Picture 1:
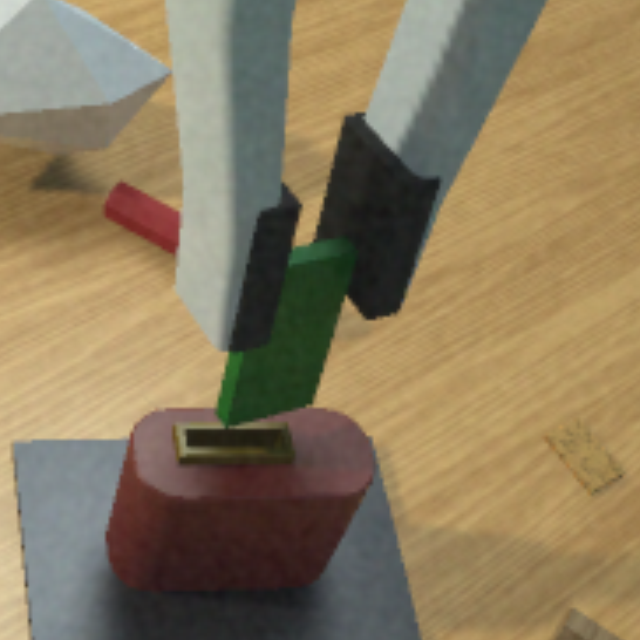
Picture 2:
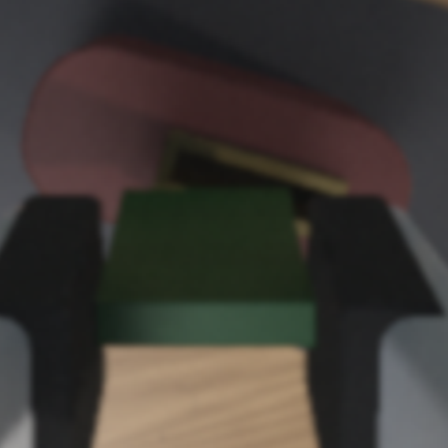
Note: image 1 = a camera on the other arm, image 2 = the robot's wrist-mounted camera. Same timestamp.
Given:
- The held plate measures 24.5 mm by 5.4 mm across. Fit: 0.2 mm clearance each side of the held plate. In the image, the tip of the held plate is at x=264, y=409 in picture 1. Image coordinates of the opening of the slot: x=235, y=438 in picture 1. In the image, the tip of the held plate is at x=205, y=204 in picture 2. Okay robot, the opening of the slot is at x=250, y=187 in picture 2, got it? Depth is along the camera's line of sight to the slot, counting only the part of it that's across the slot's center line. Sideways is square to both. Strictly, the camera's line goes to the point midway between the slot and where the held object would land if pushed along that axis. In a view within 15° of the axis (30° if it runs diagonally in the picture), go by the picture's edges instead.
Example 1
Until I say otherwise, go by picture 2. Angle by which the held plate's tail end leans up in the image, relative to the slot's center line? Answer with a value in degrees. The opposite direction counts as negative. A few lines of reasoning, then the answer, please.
Leading end at x=205, y=204
50 mm back along its center line: x=205, y=324
If it were straight, that would be at x=208, y=279
The difference has a component of 45.7 px down in the image
At about 8.83 px/mm, that's 45.7 / 8.83 = 5.2 mm
Its tail end leans asin(5.2 / 50) = 6° that way, so its leading end points up in the image
So: -6
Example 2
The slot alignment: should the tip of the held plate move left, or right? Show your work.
Leading end at x=205, y=204, slot at x=250, y=187
Gap along the axis ≈ 7.0 mm
Pushed straight in, it lands at x=205, y=197
Its miss has a component of 45.3 px left
Scale that way ≈ 6.44 px/mm
Offset = 45.3 / 6.44 = 7.0 mm
So: Right
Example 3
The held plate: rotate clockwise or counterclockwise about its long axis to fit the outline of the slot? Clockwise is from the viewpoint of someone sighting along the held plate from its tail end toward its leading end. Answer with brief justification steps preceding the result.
Across its leading end, its midline runs from x=123, y=204 to x=287, y=204
Matched to the slot, that would run from x=126, y=181 to x=283, y=227
So it's rolled about 17° counterclockwise
So: Clockwise
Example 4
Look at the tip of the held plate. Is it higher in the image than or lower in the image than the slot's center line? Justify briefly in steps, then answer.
Leading end at x=205, y=204, slot at x=250, y=187
Gap along the axis ≈ 7.0 mm
Pushed straight in, it lands at x=205, y=197
Its miss has a component of 9.4 px down in the image
Scale that way ≈ 6.38 px/mm
Offset = 9.4 / 6.38 = 1.5 mm
So: Lower
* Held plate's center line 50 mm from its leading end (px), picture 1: x=304, y=253
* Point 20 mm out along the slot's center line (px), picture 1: x=253, y=388
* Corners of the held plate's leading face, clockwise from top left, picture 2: x=123, y=187, x=287, y=187, x=286, y=221, x=123, y=221
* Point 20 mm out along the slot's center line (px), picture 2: x=256, y=209
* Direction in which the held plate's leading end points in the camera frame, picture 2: [0.00, -0.20, 0.98]
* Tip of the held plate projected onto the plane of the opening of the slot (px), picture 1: x=257, y=426
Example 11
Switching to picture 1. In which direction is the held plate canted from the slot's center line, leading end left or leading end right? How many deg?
Right, 4 deg
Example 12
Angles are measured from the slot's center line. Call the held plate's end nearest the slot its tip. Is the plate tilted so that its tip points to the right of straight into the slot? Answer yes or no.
yes
